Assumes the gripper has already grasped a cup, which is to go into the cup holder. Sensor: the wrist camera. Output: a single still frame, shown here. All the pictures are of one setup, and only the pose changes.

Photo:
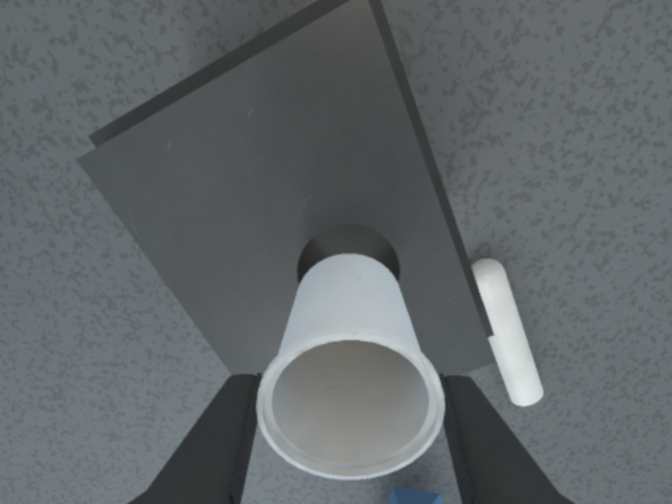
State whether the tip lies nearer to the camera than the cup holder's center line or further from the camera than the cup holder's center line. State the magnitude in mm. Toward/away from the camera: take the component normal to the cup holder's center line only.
0 mm
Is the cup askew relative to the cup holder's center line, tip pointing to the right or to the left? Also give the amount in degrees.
0.0°
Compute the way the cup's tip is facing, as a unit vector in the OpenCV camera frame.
[0.01, -0.59, 0.81]

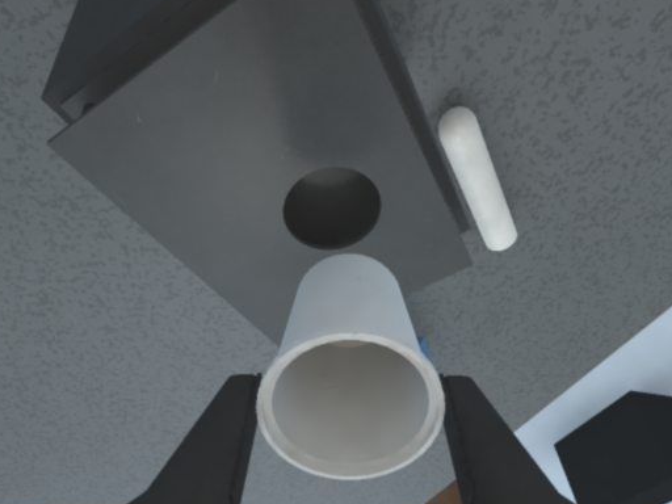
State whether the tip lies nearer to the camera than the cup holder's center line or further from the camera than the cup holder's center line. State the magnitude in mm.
0 mm
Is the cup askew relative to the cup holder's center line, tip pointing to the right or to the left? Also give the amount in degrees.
4.3° right
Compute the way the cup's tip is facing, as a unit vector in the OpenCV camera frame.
[0.01, -0.59, 0.81]
